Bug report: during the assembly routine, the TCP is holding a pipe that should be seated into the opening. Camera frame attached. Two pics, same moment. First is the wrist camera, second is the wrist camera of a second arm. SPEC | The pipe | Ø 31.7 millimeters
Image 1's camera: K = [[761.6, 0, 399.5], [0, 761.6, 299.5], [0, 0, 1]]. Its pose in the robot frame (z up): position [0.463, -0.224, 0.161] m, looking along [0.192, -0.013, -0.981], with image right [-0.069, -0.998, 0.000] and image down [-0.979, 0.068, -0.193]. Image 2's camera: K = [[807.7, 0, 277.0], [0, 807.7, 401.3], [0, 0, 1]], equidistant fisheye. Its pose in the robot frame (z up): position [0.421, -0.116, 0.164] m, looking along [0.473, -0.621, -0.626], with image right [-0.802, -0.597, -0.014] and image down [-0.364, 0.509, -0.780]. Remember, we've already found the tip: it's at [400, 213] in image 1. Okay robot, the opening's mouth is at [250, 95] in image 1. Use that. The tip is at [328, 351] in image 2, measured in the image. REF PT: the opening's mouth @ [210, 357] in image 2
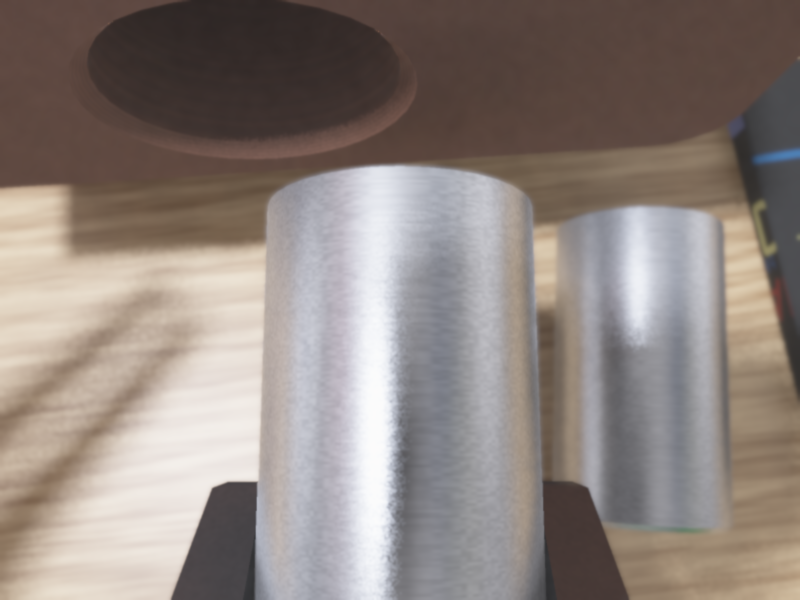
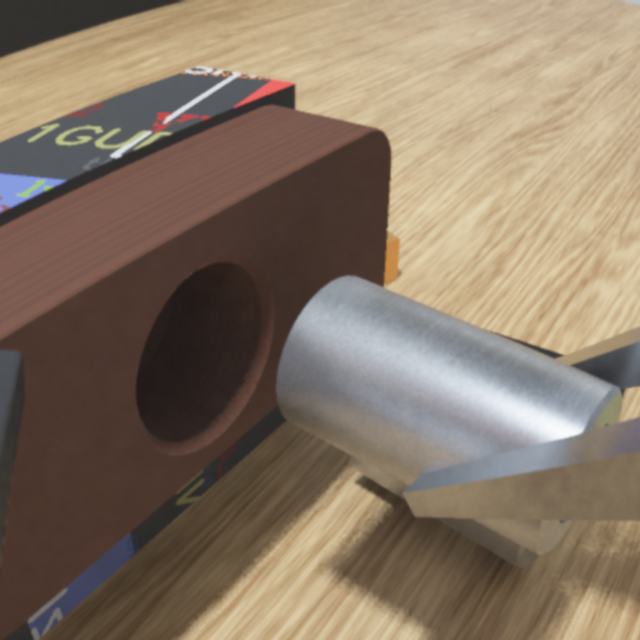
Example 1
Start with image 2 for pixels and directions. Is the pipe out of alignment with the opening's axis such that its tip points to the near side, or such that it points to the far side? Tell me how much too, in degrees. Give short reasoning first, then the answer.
If it were straight, the pipe would be seen about 64° from end-on
It's seen about 61° from end-on
Its tail end leans 64 - 61 = 3° to the near side, so its tip points to the far side
=> 3° to the far side
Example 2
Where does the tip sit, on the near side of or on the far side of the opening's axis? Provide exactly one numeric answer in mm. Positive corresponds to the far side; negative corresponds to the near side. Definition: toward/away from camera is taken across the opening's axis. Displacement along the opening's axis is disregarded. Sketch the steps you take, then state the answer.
Image 2: tip at [328, 351], opening at [210, 357]
Image 1: tip at [400, 213], opening at [250, 95]
Let g be the gap along the axis, d the offset away from image 2's camera, and s the offset downward in image 2
s ≈ -9.9 mm
In image 2 it looks 20.6 mm out along the axis: 0.83 g + 0.56 d + 0.02 s = 20.6
In image 1 it looks 17.3 mm across the axis (right is positive): 0.85 d - 0.53 s = 17.3
Solving: g = 15.5 mm, d = 14.2 mm
=> +14.2
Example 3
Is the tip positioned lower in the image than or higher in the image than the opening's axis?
higher
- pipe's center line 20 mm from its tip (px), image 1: [400, 379]
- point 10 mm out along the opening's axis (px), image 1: [253, 173]
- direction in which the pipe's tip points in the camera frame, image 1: [0.00, -0.98, 0.19]
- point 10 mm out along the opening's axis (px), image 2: [251, 375]
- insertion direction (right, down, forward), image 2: [-0.80, -0.36, 0.47]
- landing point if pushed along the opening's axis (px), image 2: [265, 326]
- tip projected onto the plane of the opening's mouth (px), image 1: [391, 94]
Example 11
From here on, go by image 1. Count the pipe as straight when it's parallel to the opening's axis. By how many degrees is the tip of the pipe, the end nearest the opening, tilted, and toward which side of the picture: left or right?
4° to the right
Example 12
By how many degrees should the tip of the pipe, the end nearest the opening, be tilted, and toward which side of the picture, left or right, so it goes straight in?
4° to the left
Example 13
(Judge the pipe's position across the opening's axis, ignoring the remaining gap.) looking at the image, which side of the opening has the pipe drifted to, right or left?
right
